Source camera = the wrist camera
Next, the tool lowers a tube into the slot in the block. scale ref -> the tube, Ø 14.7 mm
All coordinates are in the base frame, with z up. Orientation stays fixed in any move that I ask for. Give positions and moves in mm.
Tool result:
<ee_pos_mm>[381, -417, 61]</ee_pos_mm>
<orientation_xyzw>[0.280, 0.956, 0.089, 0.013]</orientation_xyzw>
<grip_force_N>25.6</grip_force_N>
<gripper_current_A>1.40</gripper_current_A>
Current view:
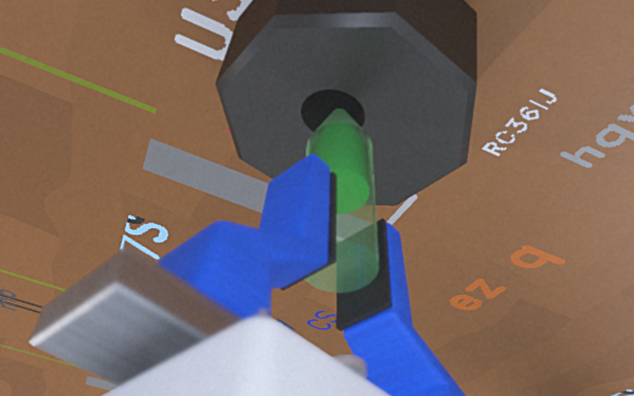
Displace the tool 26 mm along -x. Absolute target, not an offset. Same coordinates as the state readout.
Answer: [355, -417, 61]
